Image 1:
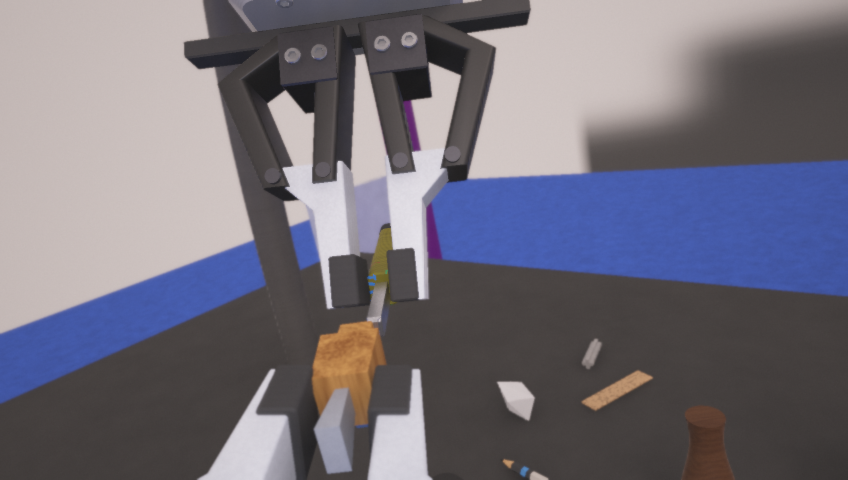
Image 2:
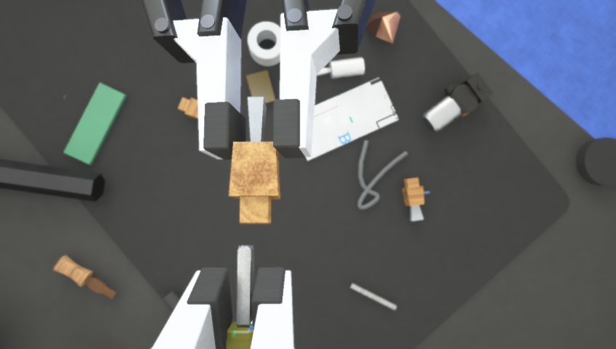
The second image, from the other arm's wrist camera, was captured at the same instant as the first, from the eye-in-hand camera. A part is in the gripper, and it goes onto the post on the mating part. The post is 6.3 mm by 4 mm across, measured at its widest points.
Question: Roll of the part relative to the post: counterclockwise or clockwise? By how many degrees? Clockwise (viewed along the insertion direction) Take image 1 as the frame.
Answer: Counterclockwise, 2°

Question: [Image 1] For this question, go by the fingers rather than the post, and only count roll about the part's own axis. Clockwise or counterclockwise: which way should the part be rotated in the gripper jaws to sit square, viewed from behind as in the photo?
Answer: Clockwise

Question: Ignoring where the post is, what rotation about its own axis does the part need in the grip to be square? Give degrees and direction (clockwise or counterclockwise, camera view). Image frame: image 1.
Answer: 8° clockwise

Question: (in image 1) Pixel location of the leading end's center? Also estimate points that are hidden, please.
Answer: [360, 340]

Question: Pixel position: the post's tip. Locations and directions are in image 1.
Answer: [375, 329]

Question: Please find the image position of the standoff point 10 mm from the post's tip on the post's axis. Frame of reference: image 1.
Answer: [371, 349]

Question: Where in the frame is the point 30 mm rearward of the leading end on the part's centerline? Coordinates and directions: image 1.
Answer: [340, 419]

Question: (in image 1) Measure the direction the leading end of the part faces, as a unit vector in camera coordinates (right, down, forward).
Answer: [0.02, -0.37, 0.93]

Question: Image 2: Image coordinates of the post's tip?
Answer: [246, 245]

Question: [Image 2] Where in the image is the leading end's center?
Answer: [255, 223]

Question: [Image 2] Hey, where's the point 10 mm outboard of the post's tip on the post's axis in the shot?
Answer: [246, 213]

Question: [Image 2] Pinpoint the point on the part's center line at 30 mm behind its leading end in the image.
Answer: [257, 128]

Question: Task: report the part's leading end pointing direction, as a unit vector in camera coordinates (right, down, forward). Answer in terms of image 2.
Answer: [0.00, 0.99, -0.13]

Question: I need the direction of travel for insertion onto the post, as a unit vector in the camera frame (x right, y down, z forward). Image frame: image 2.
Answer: [0.00, 0.99, -0.13]

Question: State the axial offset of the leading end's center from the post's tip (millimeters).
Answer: 6.8 mm

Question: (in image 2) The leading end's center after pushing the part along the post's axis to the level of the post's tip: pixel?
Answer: [255, 245]

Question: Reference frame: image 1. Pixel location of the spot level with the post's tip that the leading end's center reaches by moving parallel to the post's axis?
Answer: [363, 326]
